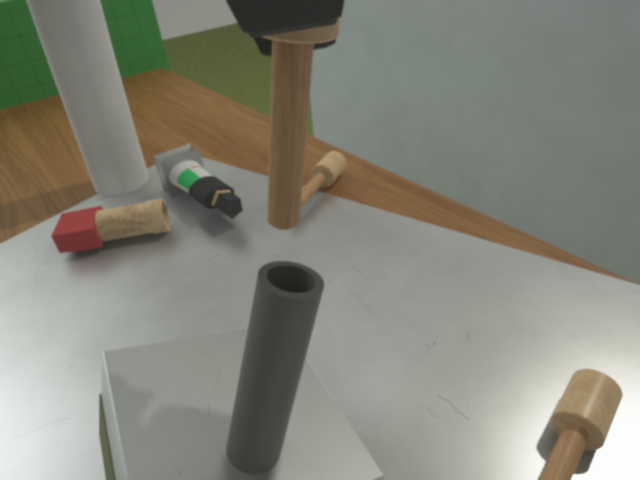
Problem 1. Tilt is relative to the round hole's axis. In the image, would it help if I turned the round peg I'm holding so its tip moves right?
No
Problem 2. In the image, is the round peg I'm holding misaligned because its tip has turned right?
Yes
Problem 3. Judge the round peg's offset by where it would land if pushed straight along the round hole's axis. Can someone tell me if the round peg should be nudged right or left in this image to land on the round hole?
It should be nudged right.
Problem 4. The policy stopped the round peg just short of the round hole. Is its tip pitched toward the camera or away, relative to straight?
Its tip is pitched away from the camera.
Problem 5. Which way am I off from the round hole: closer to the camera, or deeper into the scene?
Deeper into the scene.
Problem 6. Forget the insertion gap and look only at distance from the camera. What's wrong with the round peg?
Too far from the camera.
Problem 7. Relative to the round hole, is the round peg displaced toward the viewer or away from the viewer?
Away from the viewer
